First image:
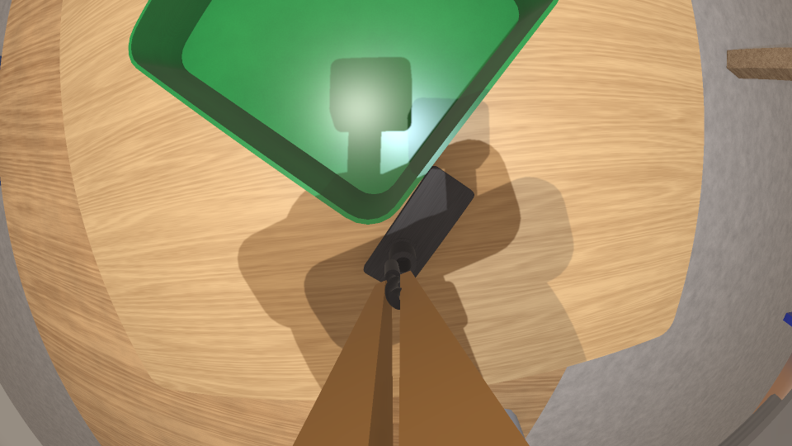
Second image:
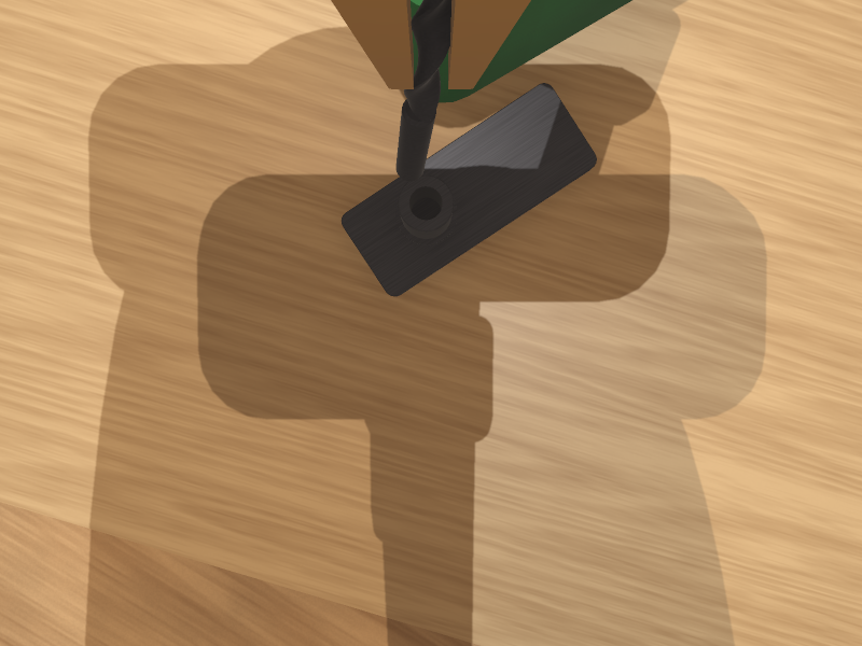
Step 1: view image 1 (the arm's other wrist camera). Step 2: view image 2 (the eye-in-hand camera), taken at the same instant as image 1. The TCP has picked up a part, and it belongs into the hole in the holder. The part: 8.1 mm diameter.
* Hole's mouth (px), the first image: [403, 264]
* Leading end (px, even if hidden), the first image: [391, 265]
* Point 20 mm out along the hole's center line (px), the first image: [404, 279]
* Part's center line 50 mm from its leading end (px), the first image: [393, 288]
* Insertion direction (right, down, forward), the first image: [-0.01, -0.31, 0.95]
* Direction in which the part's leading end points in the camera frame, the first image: [-0.03, -0.07, 1.00]
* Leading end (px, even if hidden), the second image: [409, 169]
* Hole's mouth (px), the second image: [425, 203]
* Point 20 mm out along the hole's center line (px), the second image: [425, 188]
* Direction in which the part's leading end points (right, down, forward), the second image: [-0.11, 0.17, 0.98]
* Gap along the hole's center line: 11.7 mm
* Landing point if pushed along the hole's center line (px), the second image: [411, 179]
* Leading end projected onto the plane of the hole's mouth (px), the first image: [391, 257]

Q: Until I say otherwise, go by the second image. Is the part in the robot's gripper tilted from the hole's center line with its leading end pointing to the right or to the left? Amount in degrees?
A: Left, 7°

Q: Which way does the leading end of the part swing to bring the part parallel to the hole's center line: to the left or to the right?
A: Right

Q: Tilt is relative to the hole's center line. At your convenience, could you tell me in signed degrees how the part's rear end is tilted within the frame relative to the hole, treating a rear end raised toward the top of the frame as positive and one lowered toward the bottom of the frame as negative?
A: +12°

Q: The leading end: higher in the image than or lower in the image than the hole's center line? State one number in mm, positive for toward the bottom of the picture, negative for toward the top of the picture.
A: -7.5

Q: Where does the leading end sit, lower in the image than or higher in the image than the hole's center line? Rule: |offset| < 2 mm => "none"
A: Higher
